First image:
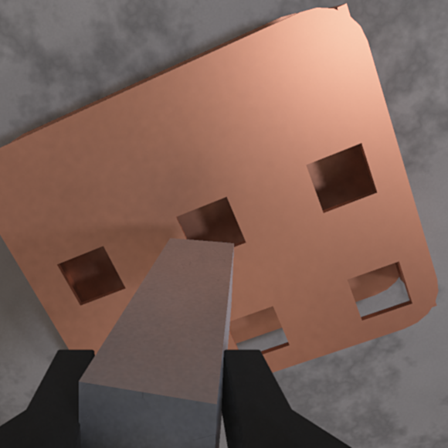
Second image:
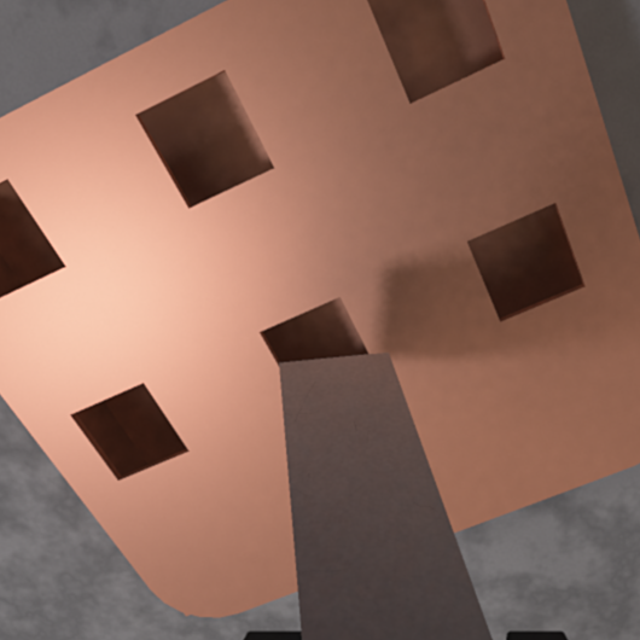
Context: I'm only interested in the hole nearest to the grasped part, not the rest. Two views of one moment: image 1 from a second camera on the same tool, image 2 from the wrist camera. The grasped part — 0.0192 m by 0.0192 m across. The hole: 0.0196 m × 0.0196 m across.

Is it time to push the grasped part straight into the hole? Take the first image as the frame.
No. Tilt the grasped part's tail end 9 deg right and 11 deg away from the camera, pivoting on its tip. Turn it 24 deg counterclockwise, as seen from its tail end. Move the grasped part 6.0 mm right. Then guide it straight in.
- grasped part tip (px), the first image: (200, 271)
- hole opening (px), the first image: (211, 229)
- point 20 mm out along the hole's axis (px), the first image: (217, 257)
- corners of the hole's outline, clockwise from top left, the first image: (176, 216), (226, 196), (246, 242), (196, 261)
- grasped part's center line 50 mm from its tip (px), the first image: (170, 371)
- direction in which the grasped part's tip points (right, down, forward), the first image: [0.21, -0.11, 0.97]
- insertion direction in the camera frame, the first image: [0.02, -0.28, 0.96]
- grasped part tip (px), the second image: (336, 401)
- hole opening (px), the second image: (319, 352)
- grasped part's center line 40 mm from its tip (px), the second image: (373, 583)
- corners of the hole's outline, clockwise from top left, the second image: (259, 332), (340, 296), (378, 372), (300, 405)
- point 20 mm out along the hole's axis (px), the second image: (308, 393)
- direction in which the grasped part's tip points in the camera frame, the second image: [-0.21, -0.51, 0.84]
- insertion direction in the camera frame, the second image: [-0.02, -0.37, 0.93]
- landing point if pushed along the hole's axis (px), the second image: (346, 347)
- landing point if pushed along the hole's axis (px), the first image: (195, 232)
